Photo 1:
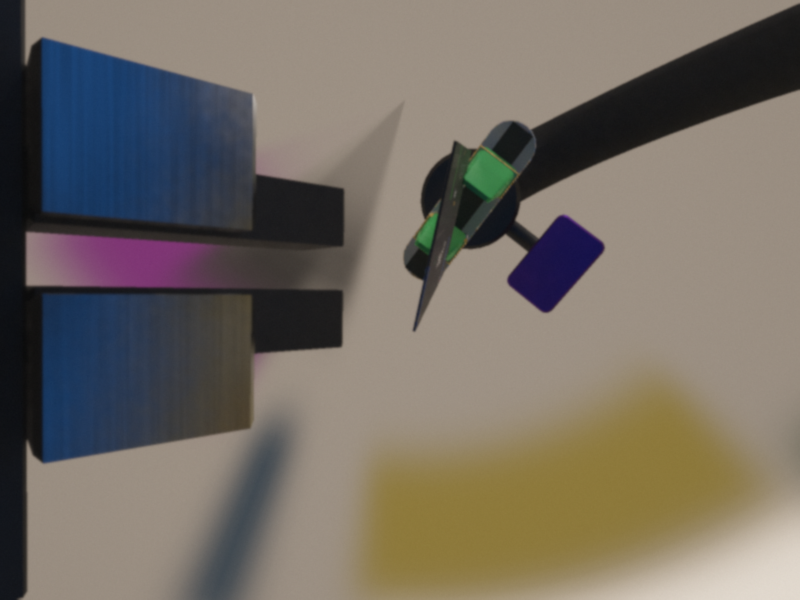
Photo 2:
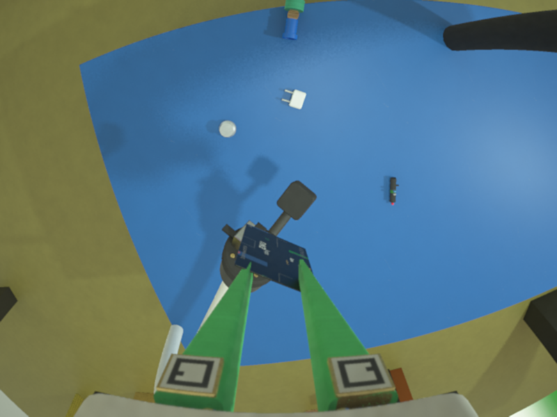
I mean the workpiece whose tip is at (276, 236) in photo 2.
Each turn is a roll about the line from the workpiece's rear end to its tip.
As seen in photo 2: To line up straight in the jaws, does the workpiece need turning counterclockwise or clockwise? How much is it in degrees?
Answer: 24° counterclockwise

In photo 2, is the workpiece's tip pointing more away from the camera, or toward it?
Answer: Away

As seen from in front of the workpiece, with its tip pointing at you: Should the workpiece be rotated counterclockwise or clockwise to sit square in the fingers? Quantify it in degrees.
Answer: 24° clockwise

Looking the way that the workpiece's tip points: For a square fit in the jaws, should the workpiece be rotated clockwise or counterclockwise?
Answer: Counterclockwise
